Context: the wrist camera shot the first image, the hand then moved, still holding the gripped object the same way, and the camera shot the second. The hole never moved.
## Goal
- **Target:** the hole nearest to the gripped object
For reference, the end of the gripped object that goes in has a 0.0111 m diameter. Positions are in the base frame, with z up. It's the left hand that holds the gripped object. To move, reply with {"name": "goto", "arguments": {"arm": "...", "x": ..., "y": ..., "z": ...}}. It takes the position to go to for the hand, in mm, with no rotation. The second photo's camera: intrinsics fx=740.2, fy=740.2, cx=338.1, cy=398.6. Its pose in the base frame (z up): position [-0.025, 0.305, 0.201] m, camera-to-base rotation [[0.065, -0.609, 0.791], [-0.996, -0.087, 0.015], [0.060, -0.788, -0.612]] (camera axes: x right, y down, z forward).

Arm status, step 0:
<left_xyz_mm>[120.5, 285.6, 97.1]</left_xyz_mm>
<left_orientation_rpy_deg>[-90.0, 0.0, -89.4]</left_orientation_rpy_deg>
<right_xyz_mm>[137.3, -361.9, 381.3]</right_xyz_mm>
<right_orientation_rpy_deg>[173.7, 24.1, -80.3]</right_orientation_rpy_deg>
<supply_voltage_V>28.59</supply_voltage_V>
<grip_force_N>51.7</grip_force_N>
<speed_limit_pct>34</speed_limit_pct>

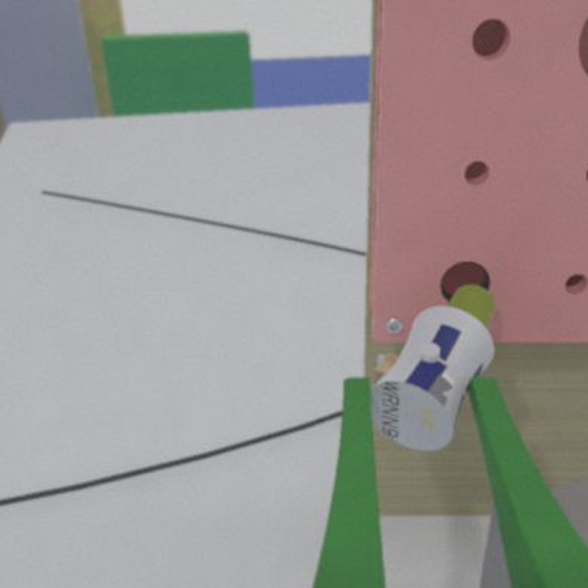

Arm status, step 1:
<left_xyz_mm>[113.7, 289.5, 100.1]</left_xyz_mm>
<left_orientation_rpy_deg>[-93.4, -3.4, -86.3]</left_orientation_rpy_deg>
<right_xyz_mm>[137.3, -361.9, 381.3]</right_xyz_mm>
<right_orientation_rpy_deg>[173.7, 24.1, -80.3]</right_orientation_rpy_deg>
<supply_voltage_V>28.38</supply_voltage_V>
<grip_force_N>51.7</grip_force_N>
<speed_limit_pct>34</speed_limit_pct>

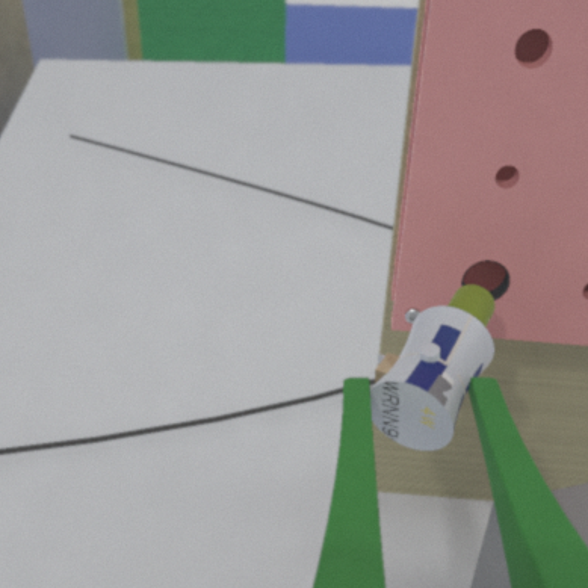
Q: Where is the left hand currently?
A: [113.7, 289.5, 100.1]
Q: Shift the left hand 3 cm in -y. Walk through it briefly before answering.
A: Now at [113.7, 289.5, 100.1]
Move by [0.0, -30.0, 0.0]
x: 113.7 + 0.0 = 113.7
y: 289.5 - 30.0 = 259.5
z: 100.1 + 0.0 = 100.1
So: {"name": "goto", "arguments": {"arm": "left", "x": 113.7, "y": 259.5, "z": 100.1}}
